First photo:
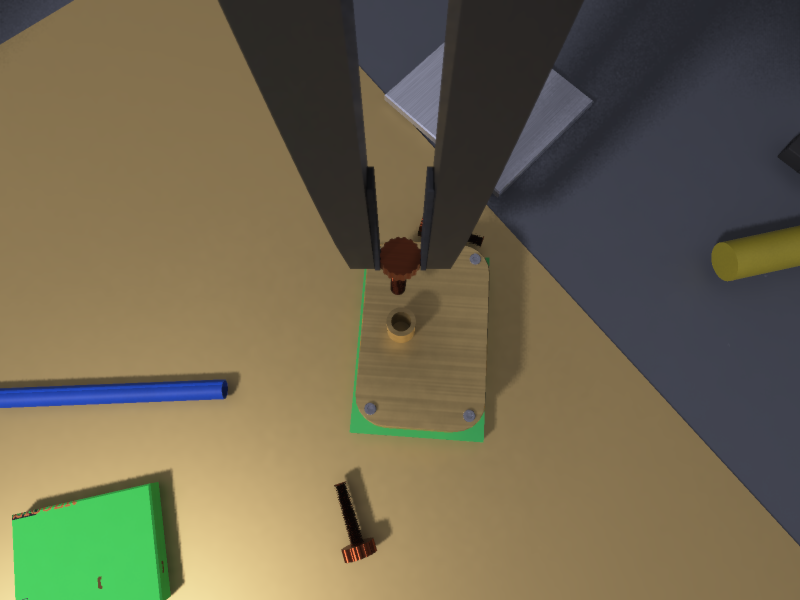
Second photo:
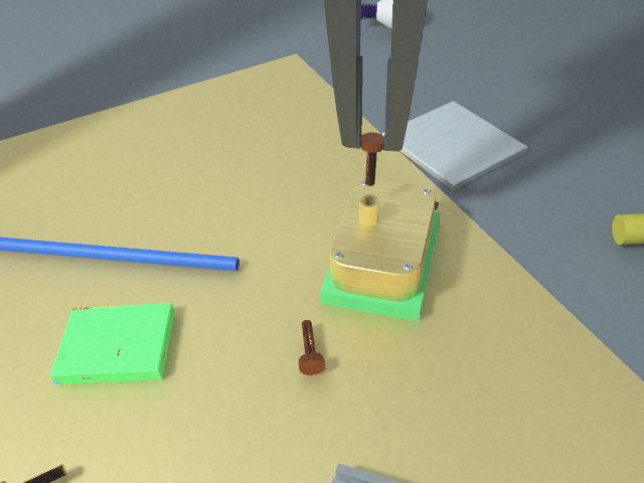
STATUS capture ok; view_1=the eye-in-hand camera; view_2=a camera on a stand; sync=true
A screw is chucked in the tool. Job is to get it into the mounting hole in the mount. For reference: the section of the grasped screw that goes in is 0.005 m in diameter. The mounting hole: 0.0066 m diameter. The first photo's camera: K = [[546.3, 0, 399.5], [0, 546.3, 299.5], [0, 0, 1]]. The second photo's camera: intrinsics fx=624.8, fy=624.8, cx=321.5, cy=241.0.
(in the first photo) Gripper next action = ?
Tilt the screw's top 5° down in the image, pivoting on its bottom. Shift the screw 0.1 cm right and 1.1 cm down in the image. Then slide it straight in.
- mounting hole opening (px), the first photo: [401, 321]
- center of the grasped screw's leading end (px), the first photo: [397, 288]
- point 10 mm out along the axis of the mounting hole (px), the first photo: [401, 314]
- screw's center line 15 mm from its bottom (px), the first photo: [399, 270]
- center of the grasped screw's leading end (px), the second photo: [370, 183]
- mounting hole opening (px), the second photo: [369, 200]
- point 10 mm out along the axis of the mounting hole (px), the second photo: [369, 185]
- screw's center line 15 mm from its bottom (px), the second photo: [371, 157]
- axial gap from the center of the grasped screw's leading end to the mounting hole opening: 0.2 cm
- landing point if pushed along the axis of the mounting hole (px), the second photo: [370, 187]
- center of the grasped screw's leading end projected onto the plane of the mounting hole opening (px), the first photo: [397, 290]
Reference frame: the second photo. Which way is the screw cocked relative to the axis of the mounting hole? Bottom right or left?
left
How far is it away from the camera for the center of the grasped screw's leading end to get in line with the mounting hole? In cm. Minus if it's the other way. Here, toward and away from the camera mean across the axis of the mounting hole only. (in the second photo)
-1.1
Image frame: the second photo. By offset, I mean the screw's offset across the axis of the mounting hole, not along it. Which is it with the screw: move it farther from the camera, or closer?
Move it closer to the camera, 11 mm.
